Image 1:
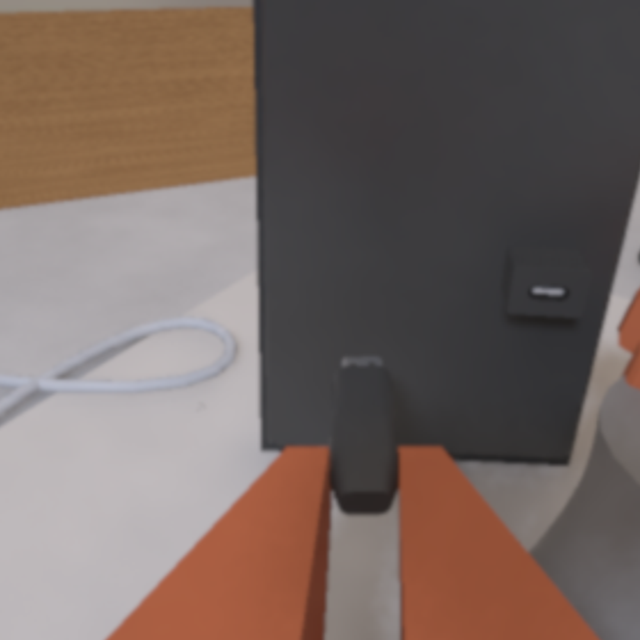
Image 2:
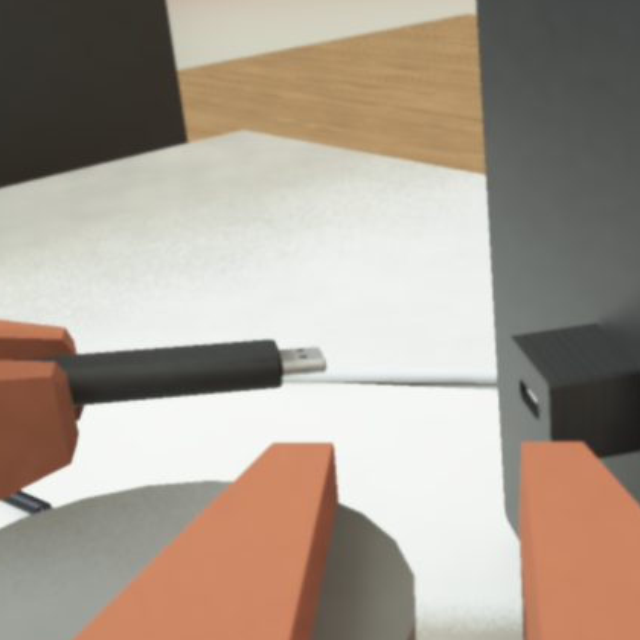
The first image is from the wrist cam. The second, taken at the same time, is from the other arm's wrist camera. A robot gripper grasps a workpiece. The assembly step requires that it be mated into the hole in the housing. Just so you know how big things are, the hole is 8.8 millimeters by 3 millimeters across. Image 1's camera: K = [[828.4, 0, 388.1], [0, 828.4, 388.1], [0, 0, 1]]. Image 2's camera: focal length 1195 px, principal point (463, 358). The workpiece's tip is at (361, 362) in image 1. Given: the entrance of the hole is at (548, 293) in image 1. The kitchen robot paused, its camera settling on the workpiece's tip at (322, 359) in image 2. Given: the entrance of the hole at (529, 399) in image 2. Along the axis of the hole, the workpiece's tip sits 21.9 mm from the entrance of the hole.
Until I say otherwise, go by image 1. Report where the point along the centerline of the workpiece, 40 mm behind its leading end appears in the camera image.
(364, 473)
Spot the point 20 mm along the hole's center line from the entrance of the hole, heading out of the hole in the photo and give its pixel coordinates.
(565, 337)
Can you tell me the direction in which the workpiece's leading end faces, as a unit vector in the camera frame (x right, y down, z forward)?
[-0.04, -0.48, 0.87]
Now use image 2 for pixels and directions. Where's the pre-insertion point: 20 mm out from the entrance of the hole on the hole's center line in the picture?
(376, 424)
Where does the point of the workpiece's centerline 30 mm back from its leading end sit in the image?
(126, 375)
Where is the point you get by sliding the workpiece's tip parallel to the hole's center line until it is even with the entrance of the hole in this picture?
(456, 339)
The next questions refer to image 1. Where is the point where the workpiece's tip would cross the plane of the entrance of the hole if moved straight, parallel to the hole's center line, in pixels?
(363, 311)
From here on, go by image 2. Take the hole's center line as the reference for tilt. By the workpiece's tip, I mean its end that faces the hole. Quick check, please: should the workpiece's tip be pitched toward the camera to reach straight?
Yes
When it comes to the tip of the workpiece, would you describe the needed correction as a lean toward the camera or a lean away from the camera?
Toward
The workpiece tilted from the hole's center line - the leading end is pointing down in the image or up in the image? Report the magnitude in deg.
down, 4°
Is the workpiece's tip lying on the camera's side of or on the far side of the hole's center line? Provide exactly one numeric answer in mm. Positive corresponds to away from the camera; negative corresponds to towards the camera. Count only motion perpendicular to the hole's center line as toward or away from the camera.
40.7
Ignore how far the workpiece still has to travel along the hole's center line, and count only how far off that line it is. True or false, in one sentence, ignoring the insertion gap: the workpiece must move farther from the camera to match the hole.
False, it must not move farther from the camera.
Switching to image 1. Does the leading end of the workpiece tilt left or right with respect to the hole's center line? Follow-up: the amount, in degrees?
left, 3°
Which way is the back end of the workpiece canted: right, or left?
It's canted right.
